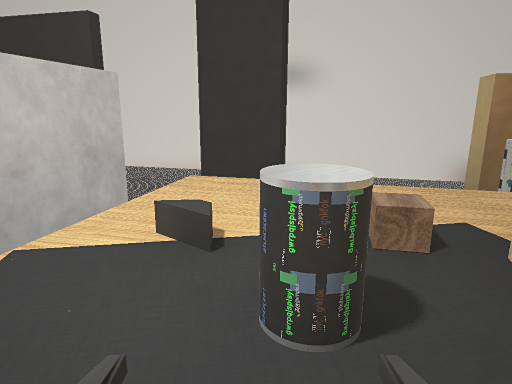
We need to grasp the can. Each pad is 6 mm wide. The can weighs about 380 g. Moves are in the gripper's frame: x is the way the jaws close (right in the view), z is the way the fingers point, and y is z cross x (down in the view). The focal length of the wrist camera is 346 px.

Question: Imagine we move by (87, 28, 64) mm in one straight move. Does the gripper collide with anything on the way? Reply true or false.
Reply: false
